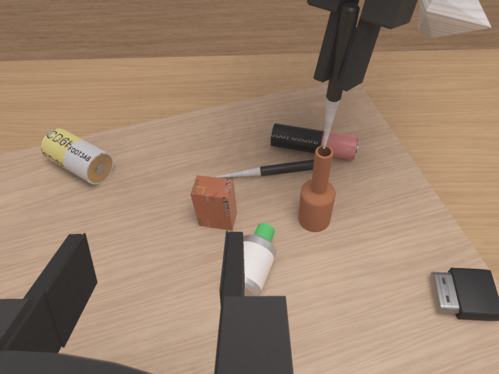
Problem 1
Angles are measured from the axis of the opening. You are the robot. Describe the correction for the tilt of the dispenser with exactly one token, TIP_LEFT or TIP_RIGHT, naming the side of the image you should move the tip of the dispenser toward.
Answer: TIP_RIGHT

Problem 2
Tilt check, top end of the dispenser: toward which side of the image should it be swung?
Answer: Left

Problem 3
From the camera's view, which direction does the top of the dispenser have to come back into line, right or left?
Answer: Left

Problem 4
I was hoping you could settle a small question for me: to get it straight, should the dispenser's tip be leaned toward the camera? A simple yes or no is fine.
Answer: No

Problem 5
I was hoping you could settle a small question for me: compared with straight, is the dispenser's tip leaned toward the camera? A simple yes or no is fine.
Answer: Yes
